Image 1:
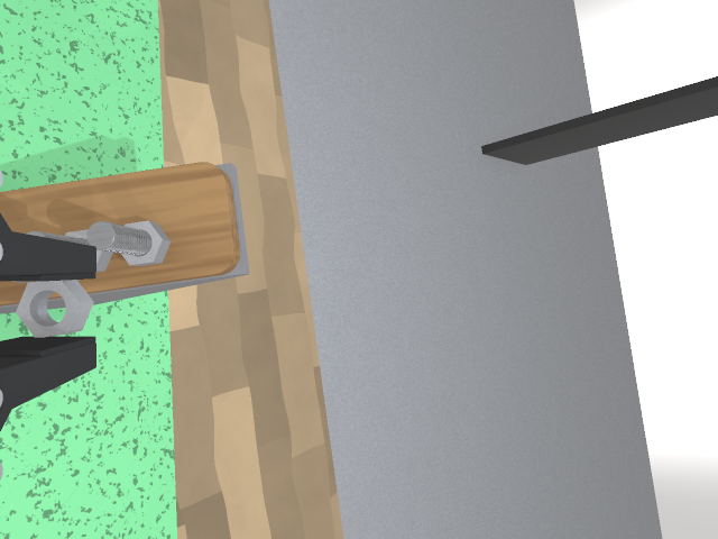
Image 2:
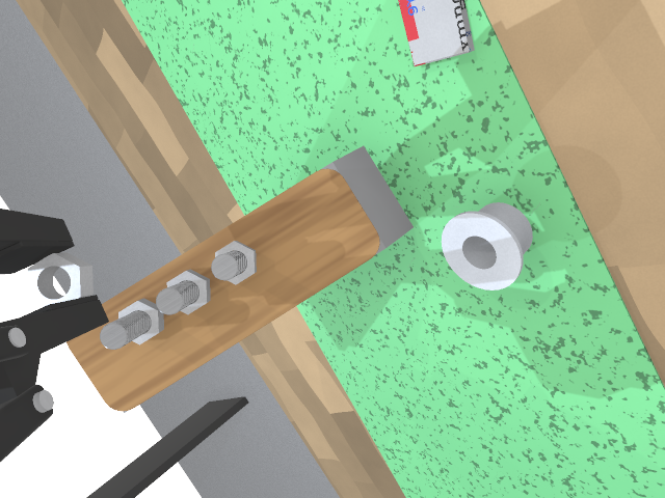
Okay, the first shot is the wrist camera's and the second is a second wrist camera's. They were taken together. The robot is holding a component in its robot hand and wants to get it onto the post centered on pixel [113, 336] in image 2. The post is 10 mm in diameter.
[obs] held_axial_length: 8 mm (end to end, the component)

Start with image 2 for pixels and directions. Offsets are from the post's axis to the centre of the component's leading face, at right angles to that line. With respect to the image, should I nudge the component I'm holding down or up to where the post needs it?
down
